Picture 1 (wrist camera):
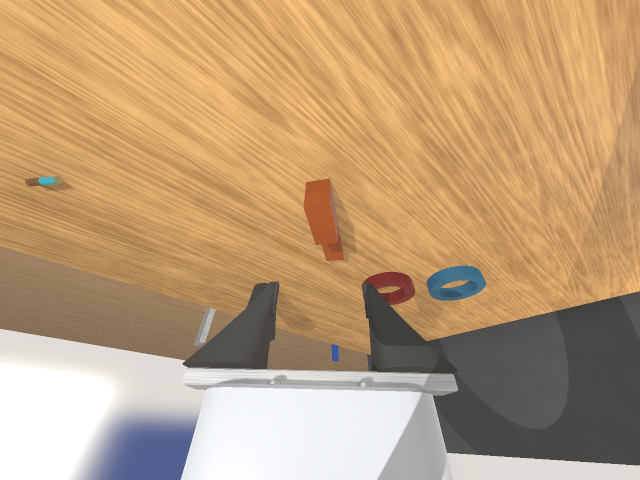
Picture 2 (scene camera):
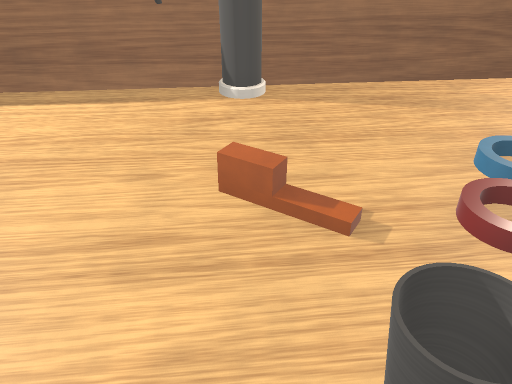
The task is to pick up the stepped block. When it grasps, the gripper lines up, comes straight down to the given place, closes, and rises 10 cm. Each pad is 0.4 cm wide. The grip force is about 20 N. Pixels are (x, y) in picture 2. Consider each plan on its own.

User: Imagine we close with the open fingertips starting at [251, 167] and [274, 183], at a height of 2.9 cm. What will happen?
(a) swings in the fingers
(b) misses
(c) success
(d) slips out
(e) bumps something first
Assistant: e

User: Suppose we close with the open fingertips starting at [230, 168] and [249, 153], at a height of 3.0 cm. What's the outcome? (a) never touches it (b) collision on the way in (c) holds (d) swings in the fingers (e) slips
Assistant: b

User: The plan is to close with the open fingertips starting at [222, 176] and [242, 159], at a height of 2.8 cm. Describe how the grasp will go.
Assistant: It's held firmly, and lifts cleanly.

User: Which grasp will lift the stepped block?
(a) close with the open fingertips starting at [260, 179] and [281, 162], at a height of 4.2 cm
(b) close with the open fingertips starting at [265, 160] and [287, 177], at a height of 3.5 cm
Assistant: (a)

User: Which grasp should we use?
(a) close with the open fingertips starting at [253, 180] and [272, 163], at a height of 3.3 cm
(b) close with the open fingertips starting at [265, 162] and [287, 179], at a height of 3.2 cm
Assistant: (a)

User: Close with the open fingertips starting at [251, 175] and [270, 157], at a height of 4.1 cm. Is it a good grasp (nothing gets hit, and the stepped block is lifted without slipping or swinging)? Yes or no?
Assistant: Yes

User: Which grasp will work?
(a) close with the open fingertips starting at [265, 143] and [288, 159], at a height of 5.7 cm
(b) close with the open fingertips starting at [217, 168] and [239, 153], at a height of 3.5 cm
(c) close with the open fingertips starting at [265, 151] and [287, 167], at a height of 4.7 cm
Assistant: (b)

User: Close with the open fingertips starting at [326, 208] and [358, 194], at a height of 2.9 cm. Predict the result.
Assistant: The fingers miss it, and close on air.

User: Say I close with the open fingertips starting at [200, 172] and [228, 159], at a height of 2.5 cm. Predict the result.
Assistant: A finger catches its edge, and pushes it aside.
